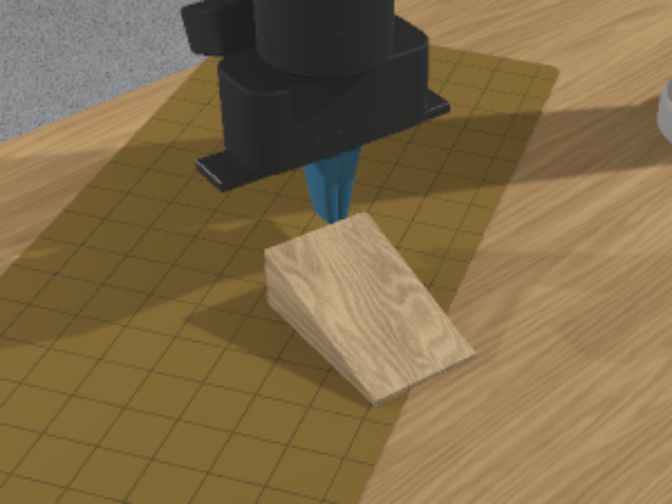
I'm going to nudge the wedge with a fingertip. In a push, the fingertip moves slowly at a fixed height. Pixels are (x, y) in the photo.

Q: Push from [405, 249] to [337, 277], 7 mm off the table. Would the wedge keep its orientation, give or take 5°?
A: No.
